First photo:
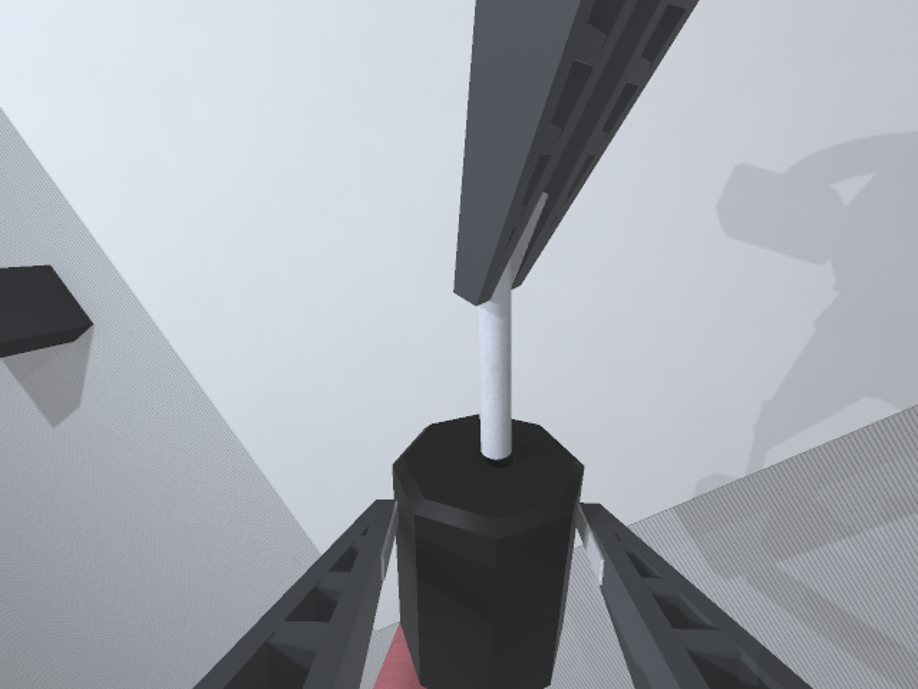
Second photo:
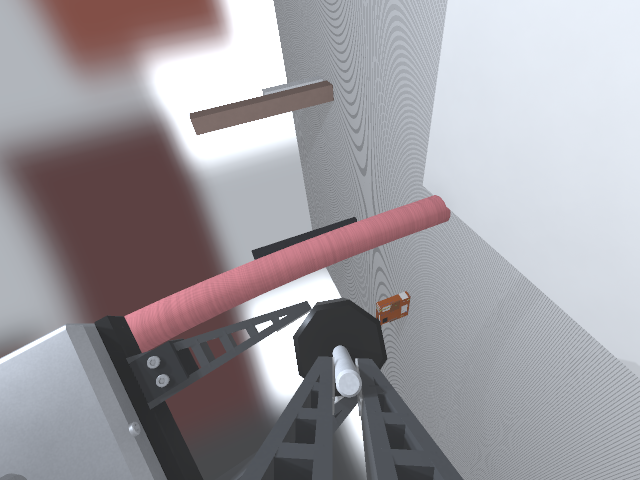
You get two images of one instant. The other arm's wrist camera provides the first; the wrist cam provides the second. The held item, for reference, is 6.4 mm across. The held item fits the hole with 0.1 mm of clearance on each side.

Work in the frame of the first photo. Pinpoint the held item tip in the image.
(496, 452)
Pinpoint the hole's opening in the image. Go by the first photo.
(499, 458)
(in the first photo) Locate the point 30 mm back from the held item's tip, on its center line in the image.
(494, 315)
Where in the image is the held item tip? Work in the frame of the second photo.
(340, 353)
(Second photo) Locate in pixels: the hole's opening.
(342, 353)
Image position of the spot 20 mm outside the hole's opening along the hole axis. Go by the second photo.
(345, 364)
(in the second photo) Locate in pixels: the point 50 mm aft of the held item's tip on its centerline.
(347, 378)
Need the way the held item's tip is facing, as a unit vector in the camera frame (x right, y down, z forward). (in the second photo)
[0.03, 0.22, 0.98]
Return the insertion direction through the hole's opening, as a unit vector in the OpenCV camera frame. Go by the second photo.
[0.02, 0.16, 0.99]
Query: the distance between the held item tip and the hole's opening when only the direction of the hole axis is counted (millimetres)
1.7 mm
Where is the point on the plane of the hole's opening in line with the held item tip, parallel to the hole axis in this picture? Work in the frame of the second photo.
(340, 352)
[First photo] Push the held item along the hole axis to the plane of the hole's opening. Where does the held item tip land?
(496, 459)
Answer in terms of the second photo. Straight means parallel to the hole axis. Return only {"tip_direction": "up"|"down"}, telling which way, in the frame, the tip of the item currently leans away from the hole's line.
{"tip_direction": "down"}
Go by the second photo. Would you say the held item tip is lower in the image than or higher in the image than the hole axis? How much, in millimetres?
Higher, 0.4 mm
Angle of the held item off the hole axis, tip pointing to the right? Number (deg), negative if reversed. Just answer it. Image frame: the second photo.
1
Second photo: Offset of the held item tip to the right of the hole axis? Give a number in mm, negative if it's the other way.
-0.8
